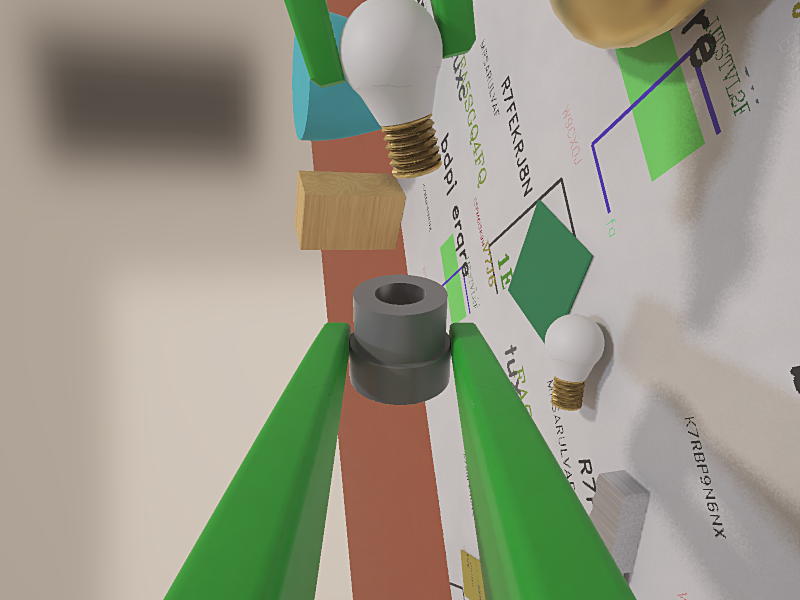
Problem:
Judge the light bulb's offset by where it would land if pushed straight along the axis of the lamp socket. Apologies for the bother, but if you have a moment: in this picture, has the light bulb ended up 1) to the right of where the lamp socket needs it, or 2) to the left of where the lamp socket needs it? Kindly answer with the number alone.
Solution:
1

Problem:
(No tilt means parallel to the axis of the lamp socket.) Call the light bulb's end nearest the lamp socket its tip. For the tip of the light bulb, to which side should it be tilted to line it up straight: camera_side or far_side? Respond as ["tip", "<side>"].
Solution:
["tip", "camera_side"]

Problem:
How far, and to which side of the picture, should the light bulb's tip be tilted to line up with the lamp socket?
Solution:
14° to the left

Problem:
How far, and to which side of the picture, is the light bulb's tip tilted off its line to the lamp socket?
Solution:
14° to the right

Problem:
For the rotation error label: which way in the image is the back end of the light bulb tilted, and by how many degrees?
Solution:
Left, 14°

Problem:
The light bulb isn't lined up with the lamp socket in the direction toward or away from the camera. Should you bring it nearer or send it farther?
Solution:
Nearer

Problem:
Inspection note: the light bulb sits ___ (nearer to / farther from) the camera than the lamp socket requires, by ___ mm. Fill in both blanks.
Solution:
Farther from, 4 mm
